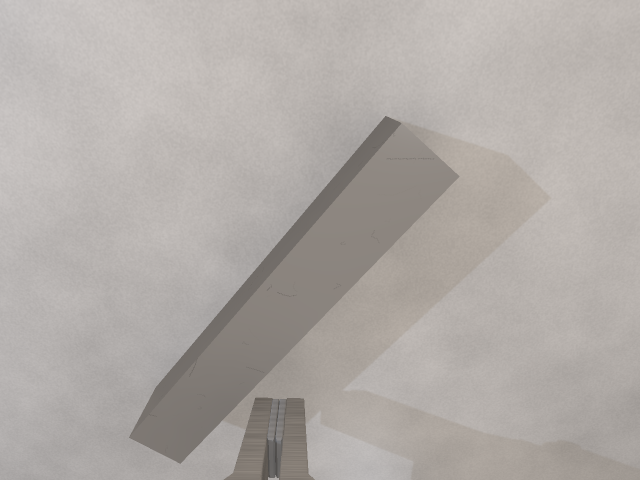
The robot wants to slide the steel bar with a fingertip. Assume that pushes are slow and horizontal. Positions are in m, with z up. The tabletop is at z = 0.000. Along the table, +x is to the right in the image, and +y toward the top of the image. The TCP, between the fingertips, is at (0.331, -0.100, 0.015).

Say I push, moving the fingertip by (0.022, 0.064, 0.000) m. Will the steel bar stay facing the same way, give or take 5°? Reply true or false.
false

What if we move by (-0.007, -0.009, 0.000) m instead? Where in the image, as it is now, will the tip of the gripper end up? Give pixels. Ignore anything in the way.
(261, 435)
